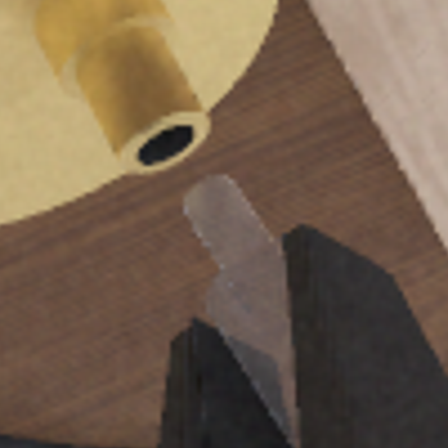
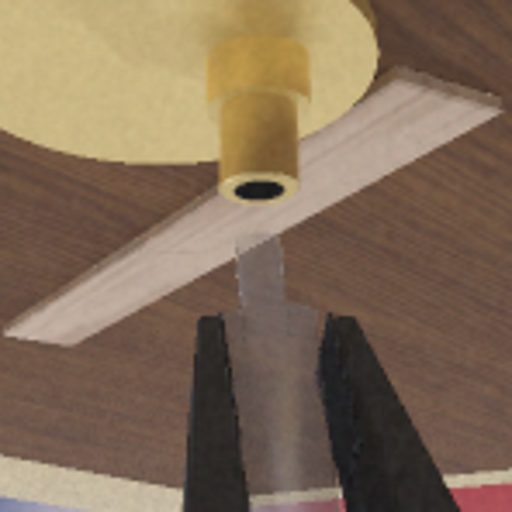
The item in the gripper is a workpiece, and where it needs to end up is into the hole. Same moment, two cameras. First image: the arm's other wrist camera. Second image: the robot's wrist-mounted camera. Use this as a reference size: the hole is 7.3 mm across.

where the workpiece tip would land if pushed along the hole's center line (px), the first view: (181, 147)
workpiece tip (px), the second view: (257, 239)
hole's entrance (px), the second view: (259, 190)
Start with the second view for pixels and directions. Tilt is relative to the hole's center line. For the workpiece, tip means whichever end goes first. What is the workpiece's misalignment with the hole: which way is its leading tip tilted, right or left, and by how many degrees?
Left, 4.8 degrees
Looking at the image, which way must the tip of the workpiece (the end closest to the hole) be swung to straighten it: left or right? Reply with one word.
right
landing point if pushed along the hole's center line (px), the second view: (256, 198)
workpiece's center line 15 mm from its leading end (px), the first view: (272, 292)
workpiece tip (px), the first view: (206, 192)
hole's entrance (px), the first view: (166, 145)
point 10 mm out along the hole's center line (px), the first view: (203, 214)
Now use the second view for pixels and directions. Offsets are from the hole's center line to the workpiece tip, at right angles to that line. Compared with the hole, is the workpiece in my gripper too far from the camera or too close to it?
It's too far from the camera.
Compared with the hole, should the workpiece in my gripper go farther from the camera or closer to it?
It should go closer to the camera.
